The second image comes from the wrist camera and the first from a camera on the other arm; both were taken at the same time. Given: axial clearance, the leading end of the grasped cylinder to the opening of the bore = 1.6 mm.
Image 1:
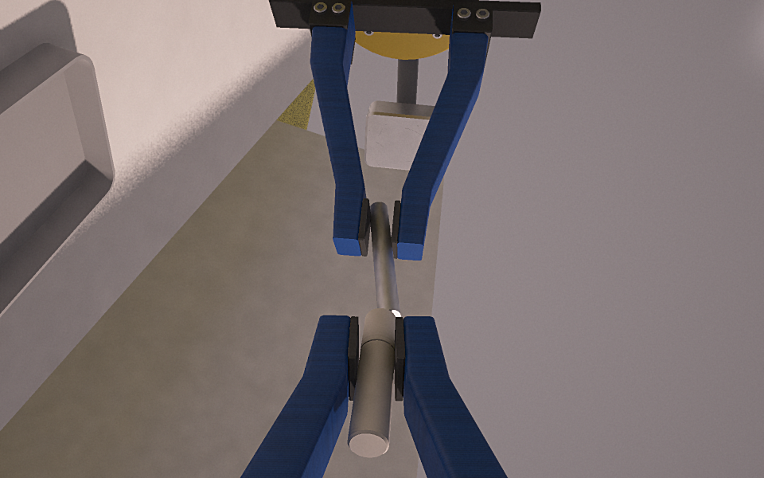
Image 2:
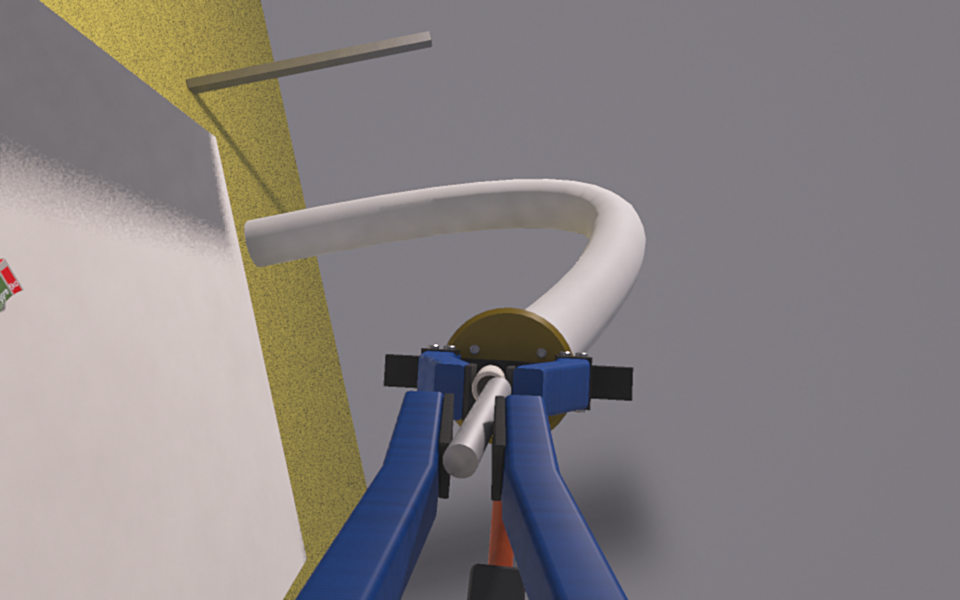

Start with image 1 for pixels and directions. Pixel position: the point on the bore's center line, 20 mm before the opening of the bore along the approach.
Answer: (384, 283)
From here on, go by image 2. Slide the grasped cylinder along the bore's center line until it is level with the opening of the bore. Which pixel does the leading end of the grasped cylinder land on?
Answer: (498, 389)
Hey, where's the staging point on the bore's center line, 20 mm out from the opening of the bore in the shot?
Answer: (488, 393)
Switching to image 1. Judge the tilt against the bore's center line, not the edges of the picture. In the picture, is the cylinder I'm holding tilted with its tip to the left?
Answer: No
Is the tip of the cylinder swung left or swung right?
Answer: It's swung right.
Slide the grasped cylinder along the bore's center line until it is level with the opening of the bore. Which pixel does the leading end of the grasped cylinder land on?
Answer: (389, 319)
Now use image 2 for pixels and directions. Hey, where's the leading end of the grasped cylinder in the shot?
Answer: (498, 389)
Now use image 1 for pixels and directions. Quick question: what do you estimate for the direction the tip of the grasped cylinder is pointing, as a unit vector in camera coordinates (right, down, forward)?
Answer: [0.07, 0.69, -0.72]
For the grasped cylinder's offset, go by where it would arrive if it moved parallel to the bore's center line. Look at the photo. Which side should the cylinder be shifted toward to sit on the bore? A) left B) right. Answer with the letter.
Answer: A
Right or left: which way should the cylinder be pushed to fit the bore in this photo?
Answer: It should be pushed to the left.
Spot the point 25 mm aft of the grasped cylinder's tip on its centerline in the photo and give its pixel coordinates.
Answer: (383, 262)
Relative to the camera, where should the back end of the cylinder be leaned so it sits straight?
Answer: Away from the camera
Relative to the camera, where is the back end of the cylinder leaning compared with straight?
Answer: Toward the camera
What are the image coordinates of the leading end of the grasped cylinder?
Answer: (389, 316)
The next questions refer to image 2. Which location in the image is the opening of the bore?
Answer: (489, 388)
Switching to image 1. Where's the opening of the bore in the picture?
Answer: (381, 319)
